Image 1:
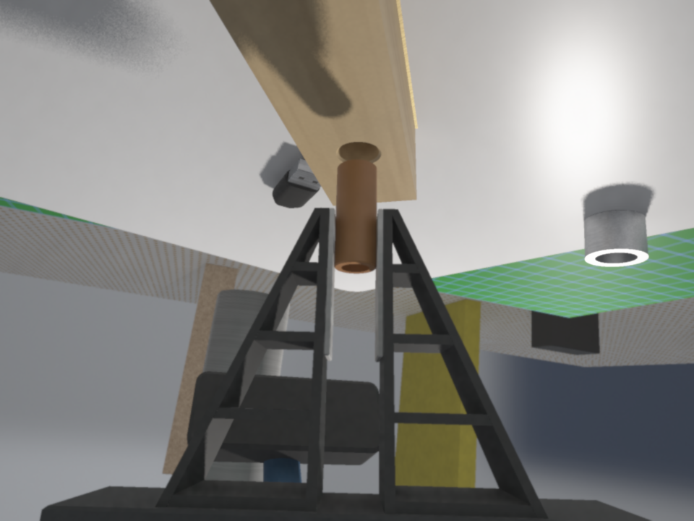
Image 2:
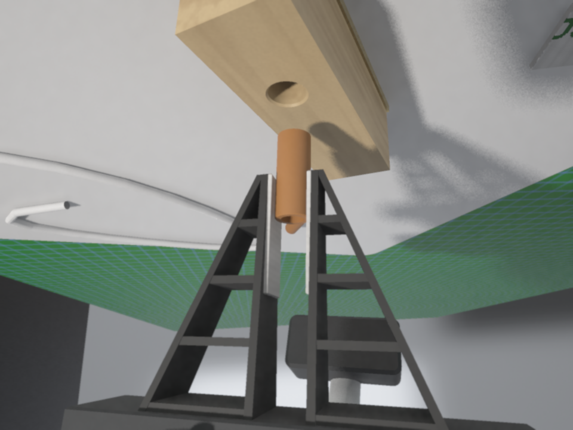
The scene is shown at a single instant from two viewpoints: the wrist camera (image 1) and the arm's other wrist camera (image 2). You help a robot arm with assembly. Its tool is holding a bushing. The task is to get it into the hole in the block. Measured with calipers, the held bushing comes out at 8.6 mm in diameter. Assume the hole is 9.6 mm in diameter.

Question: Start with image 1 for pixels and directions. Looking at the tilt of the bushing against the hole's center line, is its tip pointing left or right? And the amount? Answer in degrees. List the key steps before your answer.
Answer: Tip at (357, 169)
20 mm back along its center line: (355, 257)
If it were straight, that would be at (355, 257)
The difference has a component of 0.0 px left
At about 4.92 px/mm, that's 0.0 / 4.92 = 0.0 mm
Its back end leans asin(0.0 / 20) = 0° that way
Final answer: 0 deg
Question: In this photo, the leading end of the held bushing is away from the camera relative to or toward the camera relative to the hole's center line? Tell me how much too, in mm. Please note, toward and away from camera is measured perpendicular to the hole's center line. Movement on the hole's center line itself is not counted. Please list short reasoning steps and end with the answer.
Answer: Image 1: tip at (357, 169), hole at (358, 154)
Image 2: tip at (294, 137), hole at (287, 94)
Let g be the gap along the axis, d the offset away from image 1's camera, and s the offset to the right in image 1
s ≈ -0.3 mm
In image 1 it looks 3.3 mm out along the axis: 0.86 g + 0.51 d = 3.3
In image 2 it looks 10.4 mm out along the axis: 0.82 g - 0.55 d + 0.16 s = 10.4
Solving: g = 8.0 mm, d = -7.0 mm
Final answer: toward, 7.0 mm
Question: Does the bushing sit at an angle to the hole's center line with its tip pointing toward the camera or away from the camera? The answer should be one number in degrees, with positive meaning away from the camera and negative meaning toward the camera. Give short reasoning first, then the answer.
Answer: Tip at (357, 169)
20 mm back along its center line: (355, 257)
If it were straight, that would be at (355, 257)
The difference has a component of 0.0 px toward the camera
At about 1.54 px/mm, that's 0.0 / 1.54 = 0.0 mm
Its back end leans asin(0.0 / 20) = 0° that way
Final answer: 0
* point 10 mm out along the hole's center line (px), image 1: (357, 192)
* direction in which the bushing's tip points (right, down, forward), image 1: [0.02, -0.95, 0.31]
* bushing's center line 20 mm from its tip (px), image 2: (292, 210)
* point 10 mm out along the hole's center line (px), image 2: (286, 130)
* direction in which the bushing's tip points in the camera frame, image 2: [0.02, -0.95, 0.31]
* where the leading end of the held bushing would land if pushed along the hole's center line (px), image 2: (294, 110)
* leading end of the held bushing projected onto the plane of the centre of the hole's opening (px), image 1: (357, 137)
